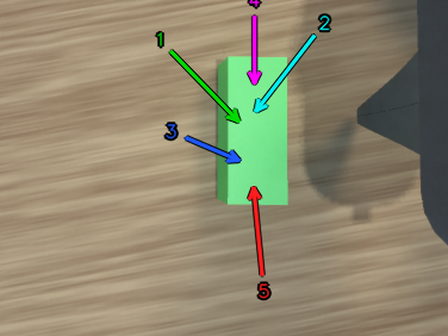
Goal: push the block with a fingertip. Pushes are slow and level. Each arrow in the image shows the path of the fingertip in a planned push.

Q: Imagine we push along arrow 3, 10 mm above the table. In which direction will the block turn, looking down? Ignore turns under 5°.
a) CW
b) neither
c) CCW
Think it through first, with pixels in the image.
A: The push goes from (186, 138) to (238, 160).
In the image, it goes mostly right.
The center of mass is at (250, 131).
The push's line passes below the center of mass.
Pushing right, below the center of mass, turns it counterclockwise.
Answer: c
